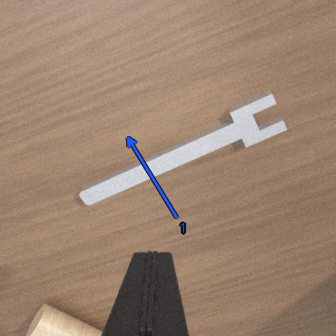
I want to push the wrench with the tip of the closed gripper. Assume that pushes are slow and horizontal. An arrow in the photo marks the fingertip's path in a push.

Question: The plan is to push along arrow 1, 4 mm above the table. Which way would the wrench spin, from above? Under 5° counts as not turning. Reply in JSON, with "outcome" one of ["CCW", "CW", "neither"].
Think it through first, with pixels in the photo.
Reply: The push goes from (176, 217) to (128, 138).
In the photo, it goes mostly up.
The center of mass is at (184, 152).
The push's line passes left of the center of mass.
Pushing up, left of the center of mass, turns it clockwise.
Answer: {"outcome": "CW"}
